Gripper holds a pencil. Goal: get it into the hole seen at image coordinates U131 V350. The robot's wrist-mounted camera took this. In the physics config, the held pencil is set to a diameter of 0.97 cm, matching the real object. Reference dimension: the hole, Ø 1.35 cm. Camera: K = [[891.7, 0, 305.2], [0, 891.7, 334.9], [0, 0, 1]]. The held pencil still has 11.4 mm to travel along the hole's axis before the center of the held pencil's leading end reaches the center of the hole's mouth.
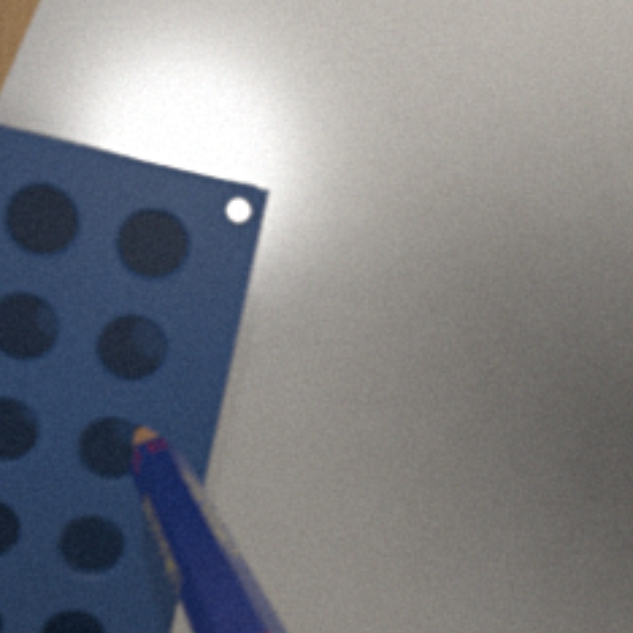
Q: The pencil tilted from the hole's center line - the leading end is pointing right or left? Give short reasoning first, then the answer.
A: Leading end at (139, 427)
50 mm back along its center line: (187, 526)
If it were straight, that would be at (122, 531)
The difference has a component of 64.5 px right
At about 7.01 px/mm, that's 64.5 / 7.01 = 9.2 mm
Its back end leans asin(9.2 / 50) = 11° that way, so its leading end points left
Answer: left

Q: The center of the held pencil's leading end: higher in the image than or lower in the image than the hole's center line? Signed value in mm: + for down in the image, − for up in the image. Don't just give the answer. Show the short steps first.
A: Leading end at (139, 427), hole at (131, 350)
Gap along the axis ≈ 11.4 mm
Pushed straight in, it lands at (141, 410)
Its miss has a component of 60.8 px down in the image
Scale that way ≈ 4.64 px/mm
Offset = 60.8 / 4.64 = 13.1 mm
Answer: 13.1

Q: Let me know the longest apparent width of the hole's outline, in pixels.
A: 66 px

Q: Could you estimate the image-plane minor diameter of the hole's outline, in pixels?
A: 63 px

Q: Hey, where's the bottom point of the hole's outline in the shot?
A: (133, 381)

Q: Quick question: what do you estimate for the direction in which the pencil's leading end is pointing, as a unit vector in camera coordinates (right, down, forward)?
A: [-0.31, -0.20, 0.93]

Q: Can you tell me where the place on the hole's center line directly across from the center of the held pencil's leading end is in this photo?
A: (128, 362)

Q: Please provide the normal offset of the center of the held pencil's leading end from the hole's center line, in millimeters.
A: 13.2 mm
